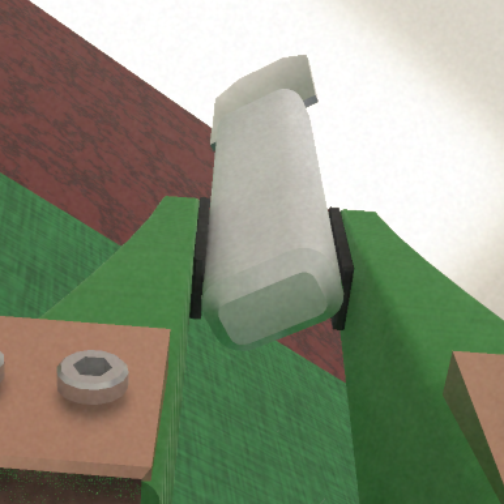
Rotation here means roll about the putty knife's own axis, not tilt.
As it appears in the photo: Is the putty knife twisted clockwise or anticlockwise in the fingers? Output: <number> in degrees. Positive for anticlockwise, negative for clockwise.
30

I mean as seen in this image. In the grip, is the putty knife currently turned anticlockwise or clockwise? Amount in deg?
anticlockwise, 30°
